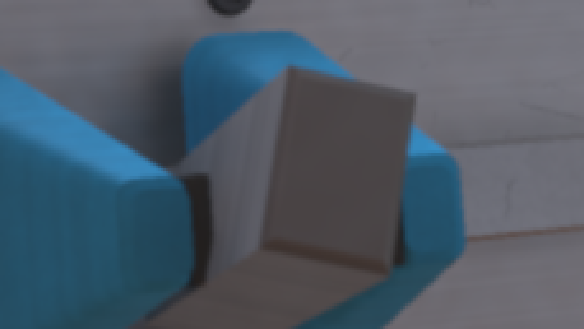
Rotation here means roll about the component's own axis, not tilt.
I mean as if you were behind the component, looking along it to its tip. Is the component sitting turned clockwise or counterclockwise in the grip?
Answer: Counterclockwise

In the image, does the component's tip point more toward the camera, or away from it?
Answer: Toward

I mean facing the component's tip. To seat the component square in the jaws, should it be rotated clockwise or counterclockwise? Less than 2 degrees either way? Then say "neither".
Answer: Counterclockwise
